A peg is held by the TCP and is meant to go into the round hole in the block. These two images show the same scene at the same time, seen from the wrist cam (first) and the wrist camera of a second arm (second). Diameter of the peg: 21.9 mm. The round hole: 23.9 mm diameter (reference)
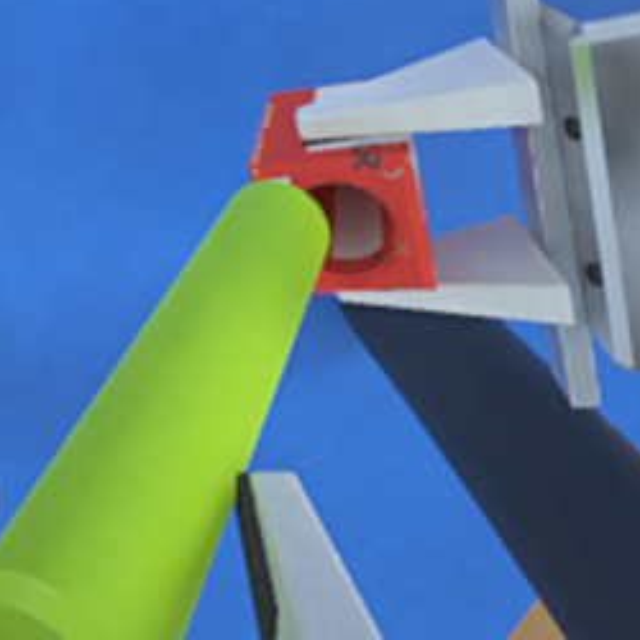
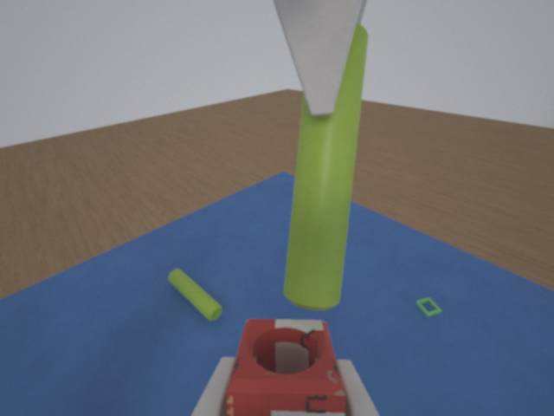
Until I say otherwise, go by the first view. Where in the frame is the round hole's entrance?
[339, 233]
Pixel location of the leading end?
[278, 224]
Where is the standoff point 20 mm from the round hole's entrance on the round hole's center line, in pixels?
[336, 287]
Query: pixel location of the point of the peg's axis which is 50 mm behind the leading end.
[204, 365]
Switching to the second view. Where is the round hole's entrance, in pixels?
[285, 343]
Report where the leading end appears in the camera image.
[310, 300]
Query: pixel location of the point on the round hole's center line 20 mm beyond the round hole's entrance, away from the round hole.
[285, 291]
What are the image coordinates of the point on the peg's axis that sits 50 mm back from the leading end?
[324, 172]
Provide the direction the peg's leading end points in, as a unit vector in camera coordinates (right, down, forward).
[-0.10, 0.99, 0.04]
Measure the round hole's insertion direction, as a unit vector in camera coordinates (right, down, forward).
[0.00, 0.99, 0.14]
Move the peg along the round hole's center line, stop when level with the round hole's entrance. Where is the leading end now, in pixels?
[310, 326]
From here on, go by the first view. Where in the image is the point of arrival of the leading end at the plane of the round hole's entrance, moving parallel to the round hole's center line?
[283, 198]
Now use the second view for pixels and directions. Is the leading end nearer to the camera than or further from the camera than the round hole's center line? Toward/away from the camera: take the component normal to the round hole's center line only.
Further
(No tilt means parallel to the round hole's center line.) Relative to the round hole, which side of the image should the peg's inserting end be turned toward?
Right
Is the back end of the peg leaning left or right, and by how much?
Right, 5.1°
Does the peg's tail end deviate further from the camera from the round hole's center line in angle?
Yes
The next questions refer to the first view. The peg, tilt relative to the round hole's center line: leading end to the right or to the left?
Right
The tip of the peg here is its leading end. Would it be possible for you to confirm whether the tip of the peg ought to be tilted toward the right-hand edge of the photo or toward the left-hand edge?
It ought to be tilted toward the left-hand edge.
